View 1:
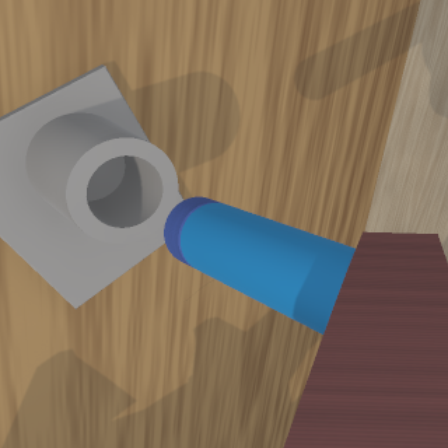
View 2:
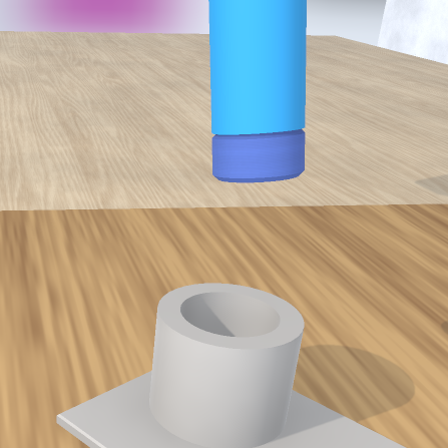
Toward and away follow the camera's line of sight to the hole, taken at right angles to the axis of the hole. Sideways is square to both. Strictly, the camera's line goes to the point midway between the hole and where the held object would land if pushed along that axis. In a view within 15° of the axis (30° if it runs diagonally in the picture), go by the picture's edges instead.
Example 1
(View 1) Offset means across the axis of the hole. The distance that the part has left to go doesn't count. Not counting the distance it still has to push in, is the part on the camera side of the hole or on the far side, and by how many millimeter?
On the far side, 1.4 mm.
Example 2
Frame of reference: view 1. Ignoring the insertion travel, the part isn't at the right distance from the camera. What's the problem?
It's too far from the camera.
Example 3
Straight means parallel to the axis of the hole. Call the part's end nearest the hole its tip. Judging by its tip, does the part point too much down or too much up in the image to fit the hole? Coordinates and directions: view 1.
down
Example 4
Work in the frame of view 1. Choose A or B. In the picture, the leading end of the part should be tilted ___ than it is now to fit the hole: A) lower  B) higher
B
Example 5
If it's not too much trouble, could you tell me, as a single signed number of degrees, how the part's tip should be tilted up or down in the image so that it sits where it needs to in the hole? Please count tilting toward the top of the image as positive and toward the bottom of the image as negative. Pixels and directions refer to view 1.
+6°
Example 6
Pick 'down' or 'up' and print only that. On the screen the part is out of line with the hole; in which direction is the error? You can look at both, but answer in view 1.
up
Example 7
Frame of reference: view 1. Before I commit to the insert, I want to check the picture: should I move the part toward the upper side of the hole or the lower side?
Move it toward the lower side in the picture.
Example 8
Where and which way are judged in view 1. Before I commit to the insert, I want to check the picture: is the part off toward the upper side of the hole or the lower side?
It's off toward the upper side in the picture.
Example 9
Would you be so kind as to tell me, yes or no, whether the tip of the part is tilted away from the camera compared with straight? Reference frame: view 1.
Yes
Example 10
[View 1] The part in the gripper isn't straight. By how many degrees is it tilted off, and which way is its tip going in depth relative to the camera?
10°, tip away from the camera
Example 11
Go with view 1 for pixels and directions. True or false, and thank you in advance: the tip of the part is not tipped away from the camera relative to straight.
False
